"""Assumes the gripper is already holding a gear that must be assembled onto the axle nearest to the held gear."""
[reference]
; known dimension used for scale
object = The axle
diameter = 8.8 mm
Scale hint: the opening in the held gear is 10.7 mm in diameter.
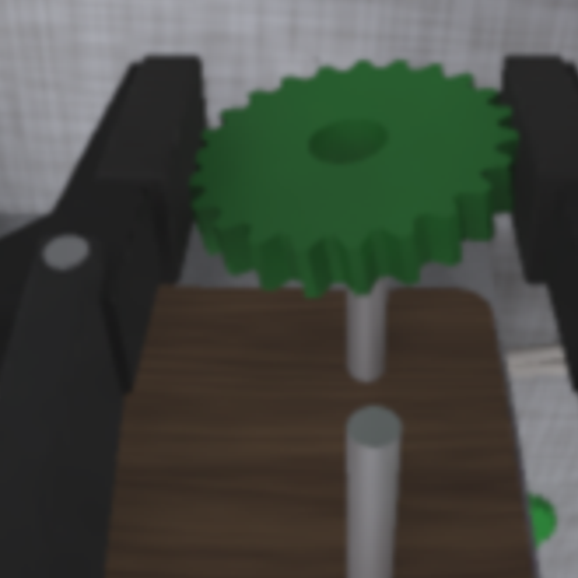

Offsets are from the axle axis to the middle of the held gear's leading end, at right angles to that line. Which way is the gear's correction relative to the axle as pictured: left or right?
Right
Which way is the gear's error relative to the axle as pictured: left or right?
Left
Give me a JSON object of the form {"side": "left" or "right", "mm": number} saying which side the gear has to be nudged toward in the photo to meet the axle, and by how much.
{"side": "right", "mm": 3}
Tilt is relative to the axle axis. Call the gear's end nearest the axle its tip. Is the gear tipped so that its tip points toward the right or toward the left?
Its tip points toward the right.
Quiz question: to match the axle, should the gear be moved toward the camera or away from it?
Toward it
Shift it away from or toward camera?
Toward
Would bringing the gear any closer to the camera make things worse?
No
